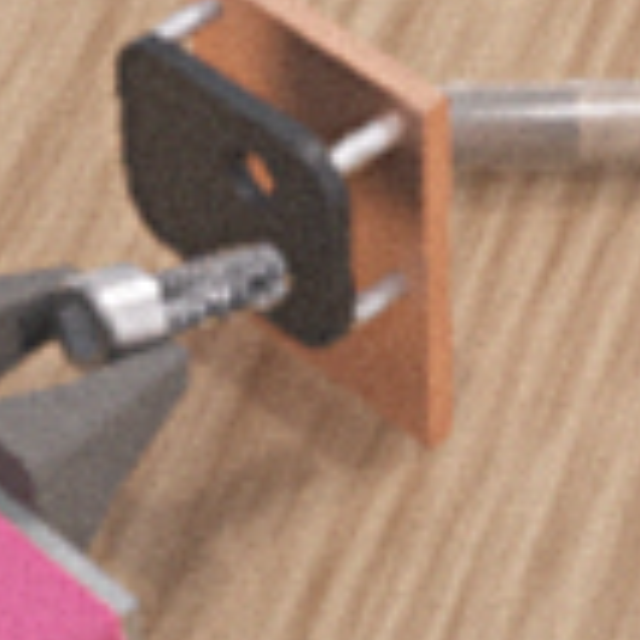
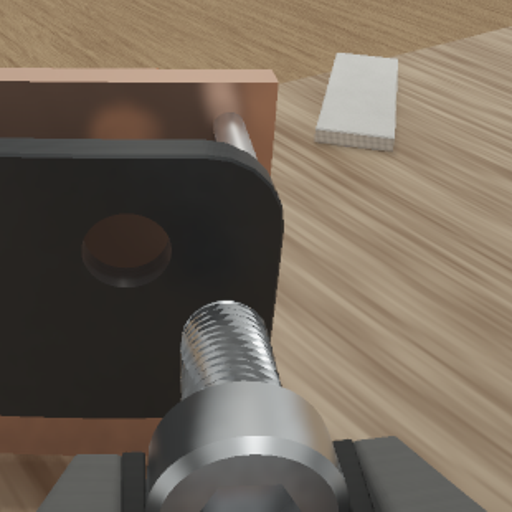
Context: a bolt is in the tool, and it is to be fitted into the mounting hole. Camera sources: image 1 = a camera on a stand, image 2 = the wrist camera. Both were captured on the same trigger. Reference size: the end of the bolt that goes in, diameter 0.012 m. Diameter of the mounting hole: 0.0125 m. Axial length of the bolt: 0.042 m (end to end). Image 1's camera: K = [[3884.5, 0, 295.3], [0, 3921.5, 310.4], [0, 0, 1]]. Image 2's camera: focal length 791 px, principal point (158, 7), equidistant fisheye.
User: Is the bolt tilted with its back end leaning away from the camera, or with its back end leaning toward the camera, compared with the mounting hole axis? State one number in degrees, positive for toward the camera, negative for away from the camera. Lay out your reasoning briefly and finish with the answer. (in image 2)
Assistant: Leading end at (224, 337)
30 mm back along its center line: (239, 457)
If it were straight, that would be at (256, 507)
The difference has a component of 44.6 px toward the camera
At about 5.7 px/mm, that's 44.6 / 5.7 = 7.8 mm
Its back end leans asin(7.8 / 30) = 15° that way, so its leading end points away from the camera
Answer: 15
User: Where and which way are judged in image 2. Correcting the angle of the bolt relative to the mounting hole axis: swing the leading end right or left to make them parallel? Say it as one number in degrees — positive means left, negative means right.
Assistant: 3
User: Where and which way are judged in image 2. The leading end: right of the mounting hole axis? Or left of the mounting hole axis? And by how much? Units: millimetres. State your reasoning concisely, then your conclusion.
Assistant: Leading end at (224, 337), mounting hole at (126, 251)
Gap along the axis ≈ 8.2 mm
Pushed straight in, it lands at (217, 301)
Its miss has a component of 84.7 px right
Scale that way ≈ 7.1 px/mm
Offset = 84.7 / 7.1 = 11.9 mm
Answer: Right, 11.9 mm
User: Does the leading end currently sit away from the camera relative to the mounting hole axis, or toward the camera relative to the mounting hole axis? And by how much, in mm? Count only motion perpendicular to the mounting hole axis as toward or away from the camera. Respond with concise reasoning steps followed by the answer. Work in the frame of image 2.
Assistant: Image 2: leading end at (224, 337), mounting hole at (126, 251)
Image 1: leading end at (266, 273), mounting hole at (249, 178)
Let g be the gap along the axis, d the offset away from image 2's camera, and s the offset to the right in image 2
s ≈ 11.9 mm
In image 2 it looks 12.4 mm out along the axis: 0.55 g + 0.83 d - 0.08 s = 12.4
In image 1 it looks 6.2 mm out along the axis: 0.87 g + 0.32 d - 0.37 s = 6.2
Solving: g = 8.3 mm, d = 10.6 mm
Answer: Away, 10.6 mm
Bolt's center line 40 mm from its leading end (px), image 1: (87, 328)
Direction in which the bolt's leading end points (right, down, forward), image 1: [0.77, -0.24, 0.59]
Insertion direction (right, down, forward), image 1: [0.73, -0.48, 0.48]
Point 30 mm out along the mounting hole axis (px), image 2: (130, 403)
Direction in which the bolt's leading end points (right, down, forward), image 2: [0.02, -0.02, 1.00]
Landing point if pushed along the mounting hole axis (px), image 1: (300, 251)
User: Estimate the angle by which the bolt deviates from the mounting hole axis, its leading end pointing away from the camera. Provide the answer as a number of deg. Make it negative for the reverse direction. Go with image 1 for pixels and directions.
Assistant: 8
